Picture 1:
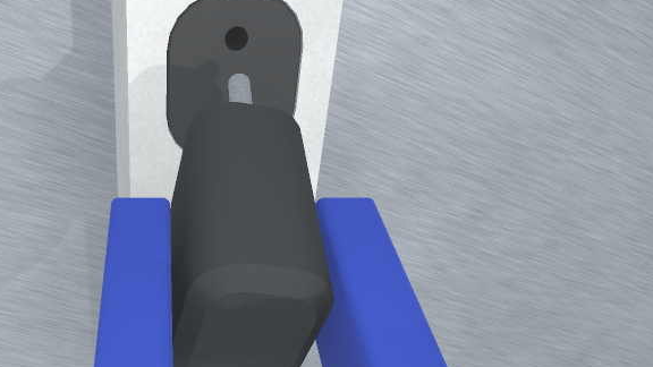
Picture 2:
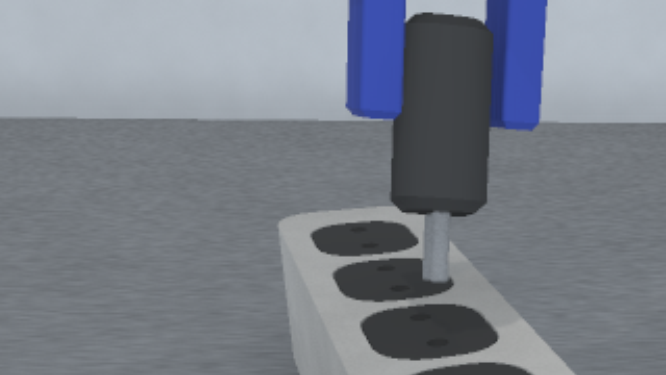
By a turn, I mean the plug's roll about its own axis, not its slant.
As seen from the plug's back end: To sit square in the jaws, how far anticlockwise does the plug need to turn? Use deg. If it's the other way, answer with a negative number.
+9

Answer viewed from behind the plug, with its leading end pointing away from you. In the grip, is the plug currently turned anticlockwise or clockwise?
clockwise

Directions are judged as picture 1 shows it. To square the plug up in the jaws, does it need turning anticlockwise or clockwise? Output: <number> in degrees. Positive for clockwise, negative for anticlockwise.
-9

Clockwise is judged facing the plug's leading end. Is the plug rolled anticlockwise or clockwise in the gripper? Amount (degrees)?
anticlockwise, 9°
